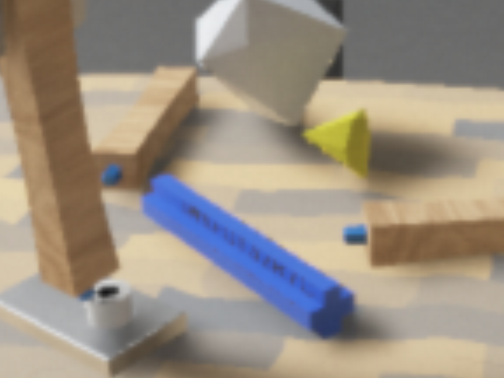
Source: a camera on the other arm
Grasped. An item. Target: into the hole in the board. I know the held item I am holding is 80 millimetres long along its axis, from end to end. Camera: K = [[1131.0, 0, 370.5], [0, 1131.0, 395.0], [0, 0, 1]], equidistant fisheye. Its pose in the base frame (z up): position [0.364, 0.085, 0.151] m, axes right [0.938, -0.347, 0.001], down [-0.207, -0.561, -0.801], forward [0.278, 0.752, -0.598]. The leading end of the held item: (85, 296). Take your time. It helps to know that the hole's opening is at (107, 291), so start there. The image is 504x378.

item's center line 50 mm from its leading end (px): (45, 103)
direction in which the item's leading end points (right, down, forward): [0.04, 0.77, 0.64]
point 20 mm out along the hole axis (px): (97, 217)
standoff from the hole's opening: 0.0014 m
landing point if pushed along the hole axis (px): (86, 301)
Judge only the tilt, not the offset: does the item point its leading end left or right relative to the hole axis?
right
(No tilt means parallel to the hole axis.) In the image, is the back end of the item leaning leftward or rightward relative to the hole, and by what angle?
Leftward, 3°
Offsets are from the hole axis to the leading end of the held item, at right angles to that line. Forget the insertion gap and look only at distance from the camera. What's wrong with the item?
Too close to the camera.
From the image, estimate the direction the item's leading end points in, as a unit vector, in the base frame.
[0.05, 0.03, -1.00]
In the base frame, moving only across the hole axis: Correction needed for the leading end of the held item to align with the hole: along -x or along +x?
+x
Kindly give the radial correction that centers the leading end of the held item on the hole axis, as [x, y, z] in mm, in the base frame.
[5.6, 2.9, 0.0]
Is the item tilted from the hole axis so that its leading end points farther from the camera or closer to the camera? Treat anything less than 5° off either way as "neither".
neither
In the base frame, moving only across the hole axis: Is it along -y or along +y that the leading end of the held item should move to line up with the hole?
+y
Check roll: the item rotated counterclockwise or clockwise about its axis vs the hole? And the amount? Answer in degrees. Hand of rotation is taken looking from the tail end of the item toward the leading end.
Hard to tell from this view: probably between 42° clockwise and 29° counterclockwise. I'd look again from closer, or from another side.
